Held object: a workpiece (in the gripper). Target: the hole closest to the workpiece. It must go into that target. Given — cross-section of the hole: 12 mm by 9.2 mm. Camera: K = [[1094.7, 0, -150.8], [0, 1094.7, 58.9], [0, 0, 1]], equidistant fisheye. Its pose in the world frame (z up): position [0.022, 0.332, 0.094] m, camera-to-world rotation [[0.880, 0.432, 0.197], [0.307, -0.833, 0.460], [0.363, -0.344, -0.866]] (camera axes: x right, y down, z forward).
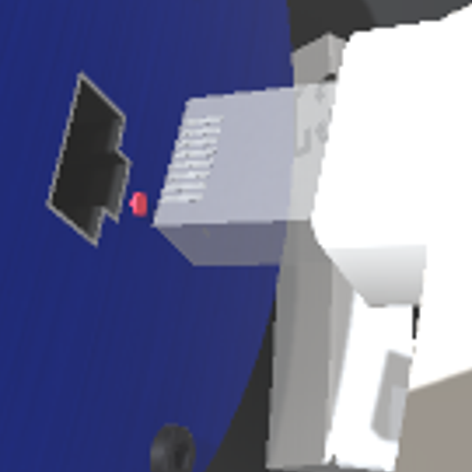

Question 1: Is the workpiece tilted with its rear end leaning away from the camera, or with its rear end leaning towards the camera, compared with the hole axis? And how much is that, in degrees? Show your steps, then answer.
If it were straight, the workpiece would be seen about 61° from end-on
It's seen about 58° from end-on
Its rear end leans 61 - 58 = 3° towards the camera, so its tip points away from the camera
Answer: 3° towards
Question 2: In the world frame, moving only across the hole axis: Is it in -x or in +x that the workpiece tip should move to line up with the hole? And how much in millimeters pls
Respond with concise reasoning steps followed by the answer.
Move down in the image ≈ -2.7 mm, along [0.47, -0.86, -0.21]
Move away from the camera ≈ -1.4 mm, along [0.79, 0.51, -0.35]
x: -2.7 × 0.47 + -1.4 × 0.79 = -2.4 mm
Answer: 2.4 mm -x
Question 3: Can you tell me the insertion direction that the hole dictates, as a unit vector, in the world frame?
[-0.40, 0.00, -0.91]
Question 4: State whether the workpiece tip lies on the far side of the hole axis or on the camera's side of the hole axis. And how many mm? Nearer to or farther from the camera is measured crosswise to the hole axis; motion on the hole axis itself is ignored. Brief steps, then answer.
Tip at (189, 182), hole at (88, 159)
Gap along the axis ≈ 8.6 mm
Pushed straight in, it lands at (100, 189)
Its miss has a component of 9.3 px away from the camera
Scale that way ≈ 6.55 px/mm
Offset = 9.3 / 6.55 = 1.4 mm
Answer: 1.4 mm to the far side
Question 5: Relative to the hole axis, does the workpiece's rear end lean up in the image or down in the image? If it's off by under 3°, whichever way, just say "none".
none
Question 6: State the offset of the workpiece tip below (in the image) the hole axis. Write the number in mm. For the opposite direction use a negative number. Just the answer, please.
2.7
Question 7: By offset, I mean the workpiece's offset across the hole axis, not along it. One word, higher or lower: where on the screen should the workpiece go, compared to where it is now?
higher
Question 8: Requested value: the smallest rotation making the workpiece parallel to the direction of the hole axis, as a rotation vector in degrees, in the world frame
[-2, 2, 1]
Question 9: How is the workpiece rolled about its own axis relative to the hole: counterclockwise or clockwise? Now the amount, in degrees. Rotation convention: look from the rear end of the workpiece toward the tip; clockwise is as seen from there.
4° clockwise
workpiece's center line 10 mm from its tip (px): (299, 174)
